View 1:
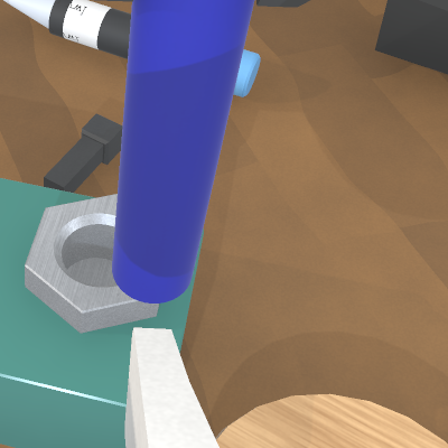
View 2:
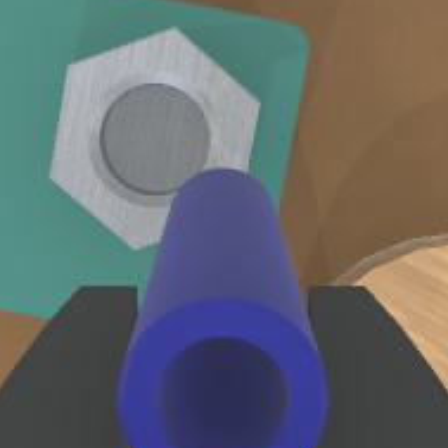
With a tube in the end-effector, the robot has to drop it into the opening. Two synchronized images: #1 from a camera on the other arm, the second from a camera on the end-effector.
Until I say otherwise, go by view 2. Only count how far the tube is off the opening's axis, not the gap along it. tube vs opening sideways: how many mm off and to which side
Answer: 11.8 mm, right
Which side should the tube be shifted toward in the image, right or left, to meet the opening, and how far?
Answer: Left, 11.8 mm
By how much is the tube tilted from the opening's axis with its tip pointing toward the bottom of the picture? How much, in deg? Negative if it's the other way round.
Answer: -4
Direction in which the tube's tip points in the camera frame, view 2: [0.00, -0.22, 0.98]
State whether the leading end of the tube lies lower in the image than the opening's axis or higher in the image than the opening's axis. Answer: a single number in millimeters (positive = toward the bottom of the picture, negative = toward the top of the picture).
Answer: +13.7
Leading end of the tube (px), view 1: [152, 268]
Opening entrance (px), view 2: [154, 140]
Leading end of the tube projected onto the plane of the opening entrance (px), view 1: [147, 296]
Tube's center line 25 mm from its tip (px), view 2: [222, 246]
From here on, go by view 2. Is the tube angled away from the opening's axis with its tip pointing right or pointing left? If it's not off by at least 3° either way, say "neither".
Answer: neither
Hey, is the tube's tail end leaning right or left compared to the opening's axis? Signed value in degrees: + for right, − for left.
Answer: -1
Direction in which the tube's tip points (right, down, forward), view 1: [0.02, 0.57, 0.82]
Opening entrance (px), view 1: [100, 249]
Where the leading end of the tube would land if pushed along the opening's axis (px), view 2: [221, 218]
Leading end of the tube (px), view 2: [222, 222]
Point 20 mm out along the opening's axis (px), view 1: [105, 196]
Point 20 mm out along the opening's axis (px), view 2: [151, 141]
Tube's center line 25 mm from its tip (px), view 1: [162, 203]
